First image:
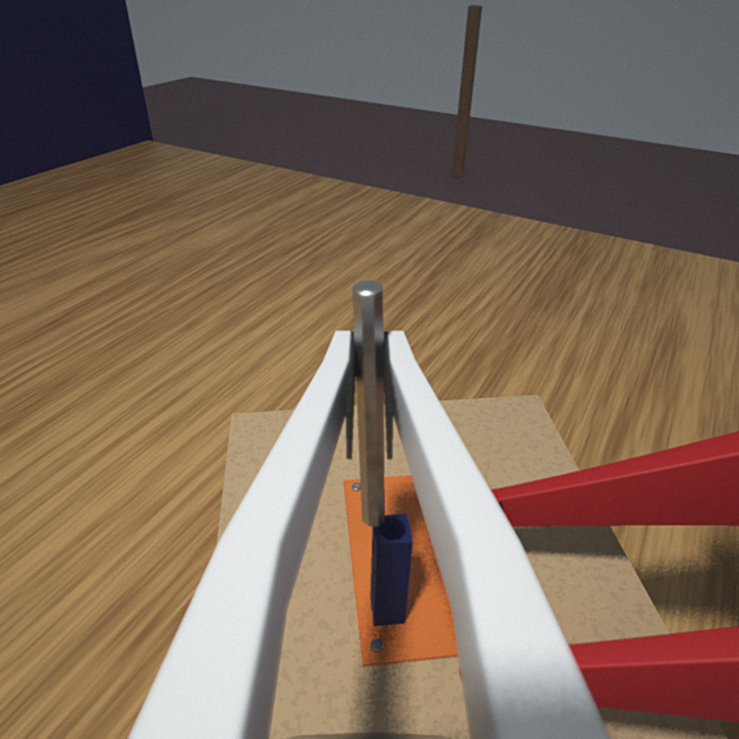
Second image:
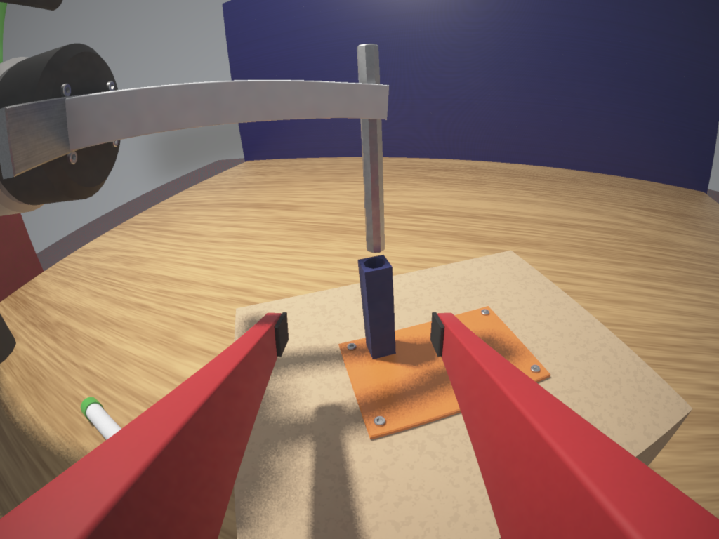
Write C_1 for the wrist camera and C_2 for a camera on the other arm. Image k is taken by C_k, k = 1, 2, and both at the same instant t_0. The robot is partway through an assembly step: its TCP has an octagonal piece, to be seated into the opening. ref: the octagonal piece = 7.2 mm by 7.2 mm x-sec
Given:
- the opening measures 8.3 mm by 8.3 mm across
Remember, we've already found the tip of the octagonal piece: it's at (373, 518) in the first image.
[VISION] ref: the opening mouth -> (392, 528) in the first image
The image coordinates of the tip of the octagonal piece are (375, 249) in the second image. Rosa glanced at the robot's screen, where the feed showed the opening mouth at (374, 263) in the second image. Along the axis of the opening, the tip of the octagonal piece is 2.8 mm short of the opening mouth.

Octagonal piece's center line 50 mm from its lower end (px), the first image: (370, 388)
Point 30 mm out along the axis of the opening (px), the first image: (396, 460)
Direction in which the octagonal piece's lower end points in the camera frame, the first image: [0.02, 0.83, 0.56]
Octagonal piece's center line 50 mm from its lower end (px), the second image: (371, 125)
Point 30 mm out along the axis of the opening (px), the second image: (368, 190)
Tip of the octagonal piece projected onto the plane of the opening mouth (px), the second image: (376, 255)
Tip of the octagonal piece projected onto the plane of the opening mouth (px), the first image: (373, 524)
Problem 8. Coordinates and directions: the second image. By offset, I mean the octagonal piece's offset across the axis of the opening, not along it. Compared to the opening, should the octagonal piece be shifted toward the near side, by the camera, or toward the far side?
Toward the near side, 6.2 mm.
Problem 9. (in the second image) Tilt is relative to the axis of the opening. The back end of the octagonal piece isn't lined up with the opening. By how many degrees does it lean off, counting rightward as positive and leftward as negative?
+2.2°
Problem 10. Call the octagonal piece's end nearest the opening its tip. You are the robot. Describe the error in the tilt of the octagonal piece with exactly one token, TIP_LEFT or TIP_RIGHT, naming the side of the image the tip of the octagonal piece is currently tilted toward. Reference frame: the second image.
TIP_LEFT
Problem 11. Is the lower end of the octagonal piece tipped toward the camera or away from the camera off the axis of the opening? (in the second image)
Toward
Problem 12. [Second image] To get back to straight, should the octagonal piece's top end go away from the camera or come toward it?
Toward
